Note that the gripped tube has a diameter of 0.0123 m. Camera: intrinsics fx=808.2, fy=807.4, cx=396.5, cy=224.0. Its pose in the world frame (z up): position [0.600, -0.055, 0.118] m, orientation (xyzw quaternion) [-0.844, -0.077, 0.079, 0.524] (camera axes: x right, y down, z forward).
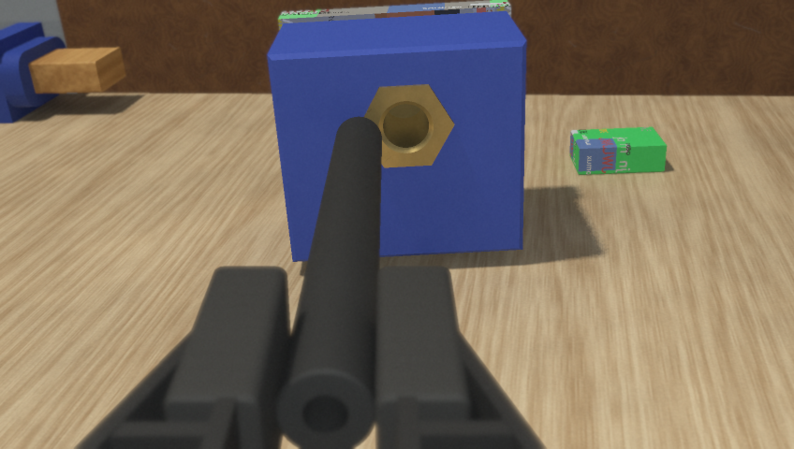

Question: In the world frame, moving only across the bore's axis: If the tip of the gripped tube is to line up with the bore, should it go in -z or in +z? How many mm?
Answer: 0.6 mm +z
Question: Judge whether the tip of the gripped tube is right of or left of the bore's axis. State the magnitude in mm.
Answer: 12.7 mm left
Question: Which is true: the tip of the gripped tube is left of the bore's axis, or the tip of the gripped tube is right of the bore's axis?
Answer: Left
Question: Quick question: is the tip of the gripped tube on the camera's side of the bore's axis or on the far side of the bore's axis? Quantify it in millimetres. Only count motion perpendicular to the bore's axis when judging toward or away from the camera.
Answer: 1.4 mm to the far side
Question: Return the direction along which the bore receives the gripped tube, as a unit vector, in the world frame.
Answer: [-0.23, 0.97, 0.00]
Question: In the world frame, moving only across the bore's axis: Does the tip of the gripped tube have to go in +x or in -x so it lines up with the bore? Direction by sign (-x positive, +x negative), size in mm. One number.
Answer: -12.4
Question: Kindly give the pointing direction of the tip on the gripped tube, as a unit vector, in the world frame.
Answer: [-0.23, 0.97, -0.08]
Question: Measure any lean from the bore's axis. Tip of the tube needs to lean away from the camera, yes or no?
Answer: No
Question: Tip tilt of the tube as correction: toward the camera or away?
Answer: As correction, the tip should be tilted 5° toward the camera.
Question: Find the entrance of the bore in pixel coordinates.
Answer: (406, 127)
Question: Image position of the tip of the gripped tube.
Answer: (358, 139)
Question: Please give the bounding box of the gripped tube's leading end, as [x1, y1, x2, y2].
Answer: [335, 116, 381, 161]
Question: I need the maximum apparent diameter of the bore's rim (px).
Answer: 46
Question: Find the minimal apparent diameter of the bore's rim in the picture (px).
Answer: 43
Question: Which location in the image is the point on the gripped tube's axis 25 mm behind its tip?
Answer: (355, 167)
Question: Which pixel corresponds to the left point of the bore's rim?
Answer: (383, 127)
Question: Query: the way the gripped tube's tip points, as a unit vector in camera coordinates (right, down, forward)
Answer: [-0.01, -0.36, 0.93]
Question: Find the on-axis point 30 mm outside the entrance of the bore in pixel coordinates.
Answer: (409, 169)
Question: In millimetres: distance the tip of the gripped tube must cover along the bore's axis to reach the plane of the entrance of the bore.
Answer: 5.6 mm
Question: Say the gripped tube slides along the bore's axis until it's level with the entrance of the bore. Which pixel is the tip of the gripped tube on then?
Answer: (359, 132)
